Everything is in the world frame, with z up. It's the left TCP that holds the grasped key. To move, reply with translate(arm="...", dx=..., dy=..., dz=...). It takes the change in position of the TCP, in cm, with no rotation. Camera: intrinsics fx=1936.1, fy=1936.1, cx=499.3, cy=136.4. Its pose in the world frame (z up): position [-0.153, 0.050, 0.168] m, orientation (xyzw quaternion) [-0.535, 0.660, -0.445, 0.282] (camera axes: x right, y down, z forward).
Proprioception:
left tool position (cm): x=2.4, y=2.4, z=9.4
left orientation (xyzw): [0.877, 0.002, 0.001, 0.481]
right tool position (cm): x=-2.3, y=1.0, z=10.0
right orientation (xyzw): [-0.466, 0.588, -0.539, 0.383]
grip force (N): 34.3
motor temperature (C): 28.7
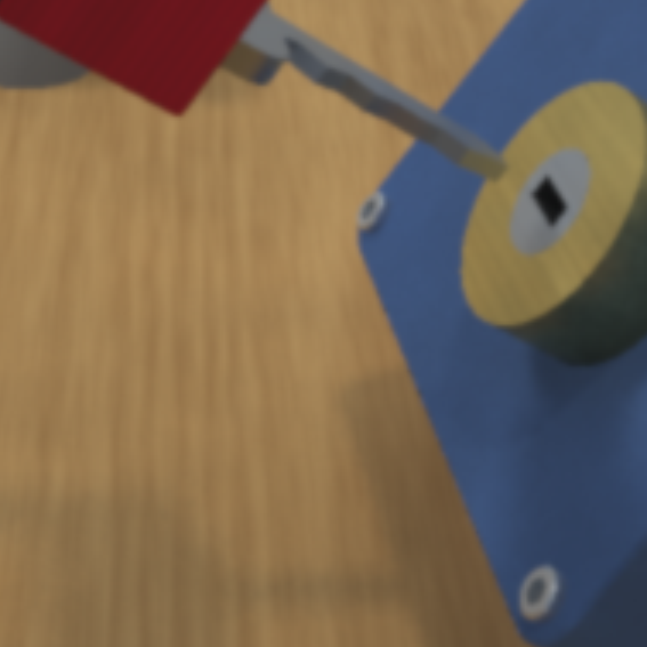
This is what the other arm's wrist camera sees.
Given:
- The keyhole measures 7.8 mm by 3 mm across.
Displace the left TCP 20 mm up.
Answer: translate(arm="left", dx=0.0, dy=0.0, dz=2.0)
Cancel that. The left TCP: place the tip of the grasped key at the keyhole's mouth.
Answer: translate(arm="left", dx=0.0, dy=-0.6, dz=-0.4)
